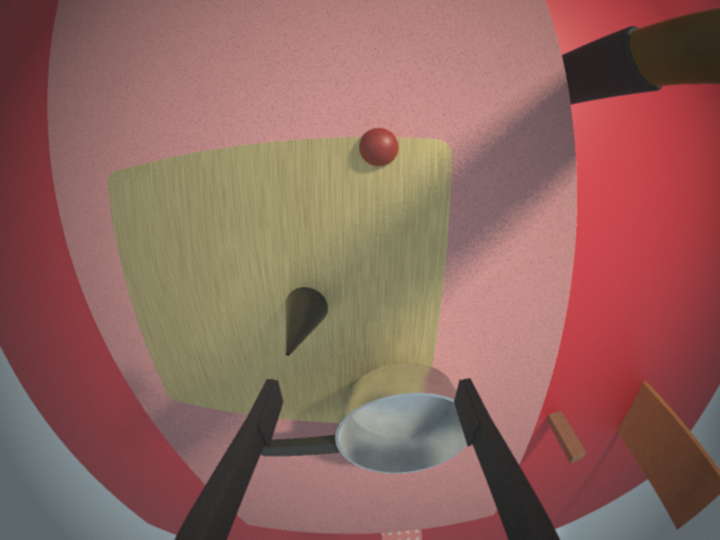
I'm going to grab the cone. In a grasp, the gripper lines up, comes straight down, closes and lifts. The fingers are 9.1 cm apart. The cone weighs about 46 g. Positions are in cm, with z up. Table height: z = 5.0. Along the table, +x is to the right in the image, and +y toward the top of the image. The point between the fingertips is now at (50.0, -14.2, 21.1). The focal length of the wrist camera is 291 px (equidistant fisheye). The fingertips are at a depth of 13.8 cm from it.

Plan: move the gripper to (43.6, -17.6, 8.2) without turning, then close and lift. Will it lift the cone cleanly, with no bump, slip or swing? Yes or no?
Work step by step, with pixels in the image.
Open fingertips: (256, 320) and (348, 322)
Their height above the table: 3.2 cm
Way in: clear.
The fingers overlap it by 5.1 cm from their tips.
Width at the pads: 2.9 cm
Once gripped, the pads press on it about 15° from head-on.
Weight: about 46 g
Center of mass: (302, 317), 0.1 cm horizontally from the middle of where it's gripped
The pads can hold that.
Answer: Yes
